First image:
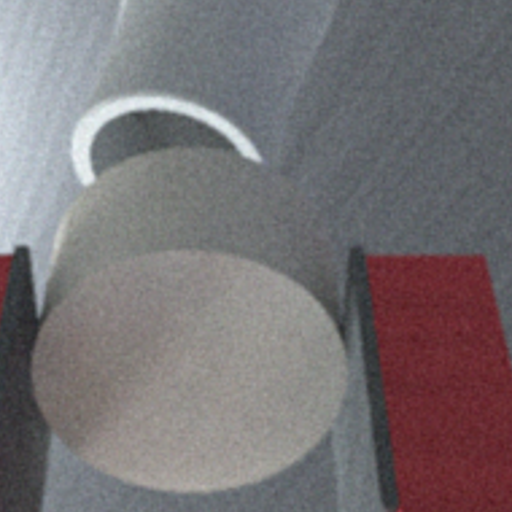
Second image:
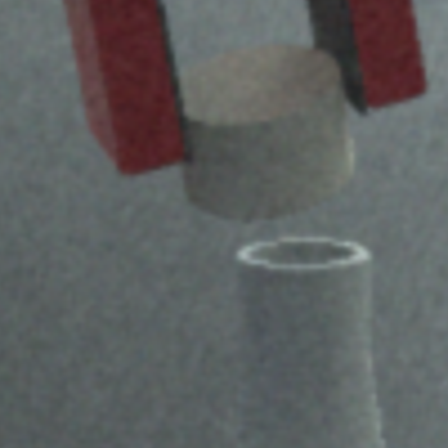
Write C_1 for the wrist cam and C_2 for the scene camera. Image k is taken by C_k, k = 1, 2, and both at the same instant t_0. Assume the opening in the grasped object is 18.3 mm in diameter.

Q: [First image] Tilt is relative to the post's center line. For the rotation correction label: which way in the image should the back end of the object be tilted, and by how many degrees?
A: Left, 8°
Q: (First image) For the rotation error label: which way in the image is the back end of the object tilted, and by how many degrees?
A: Right, 8°
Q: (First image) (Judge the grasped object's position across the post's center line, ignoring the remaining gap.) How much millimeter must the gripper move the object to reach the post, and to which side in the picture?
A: 4.3 mm to the left
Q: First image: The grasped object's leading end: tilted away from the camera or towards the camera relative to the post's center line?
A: away
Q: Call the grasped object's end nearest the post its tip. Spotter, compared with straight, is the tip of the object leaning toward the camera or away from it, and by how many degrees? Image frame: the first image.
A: Away from the camera, 17°
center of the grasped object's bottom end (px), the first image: (193, 266)
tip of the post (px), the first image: (169, 171)
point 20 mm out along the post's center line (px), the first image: (109, 352)
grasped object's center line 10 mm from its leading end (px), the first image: (191, 343)
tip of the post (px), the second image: (302, 253)
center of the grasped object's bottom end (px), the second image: (269, 179)
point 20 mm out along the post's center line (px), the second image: (301, 103)
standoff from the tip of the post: 10.2 mm
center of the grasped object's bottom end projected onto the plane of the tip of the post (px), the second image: (270, 255)
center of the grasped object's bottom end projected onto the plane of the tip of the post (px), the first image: (219, 178)
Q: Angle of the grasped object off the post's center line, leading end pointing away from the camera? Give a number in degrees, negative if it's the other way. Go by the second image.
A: 17
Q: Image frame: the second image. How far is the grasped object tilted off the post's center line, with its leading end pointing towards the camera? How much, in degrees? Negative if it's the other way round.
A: -17
